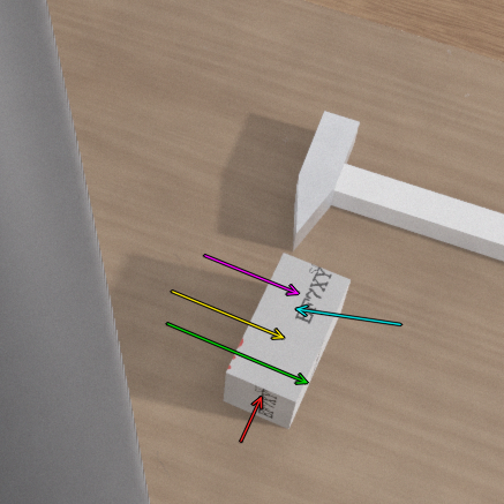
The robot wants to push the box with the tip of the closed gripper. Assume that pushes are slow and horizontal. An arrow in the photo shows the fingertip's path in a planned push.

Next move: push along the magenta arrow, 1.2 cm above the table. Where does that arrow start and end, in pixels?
From (204, 255) to (297, 293)

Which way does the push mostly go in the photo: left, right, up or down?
right

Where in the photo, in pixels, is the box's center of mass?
(286, 341)

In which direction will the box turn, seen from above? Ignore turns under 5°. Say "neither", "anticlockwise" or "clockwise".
clockwise
